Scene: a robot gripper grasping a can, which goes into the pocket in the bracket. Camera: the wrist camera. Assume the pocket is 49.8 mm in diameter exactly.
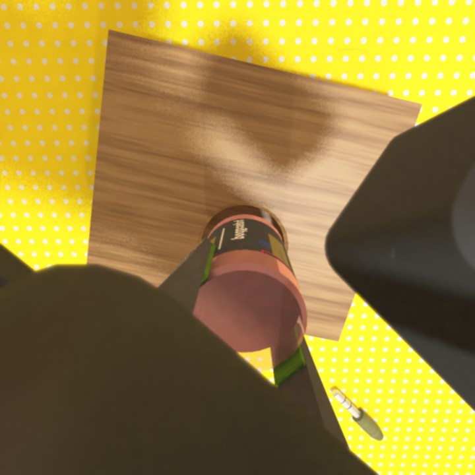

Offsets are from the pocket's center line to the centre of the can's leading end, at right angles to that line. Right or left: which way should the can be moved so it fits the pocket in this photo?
left

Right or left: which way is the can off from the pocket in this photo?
It's off to the right.
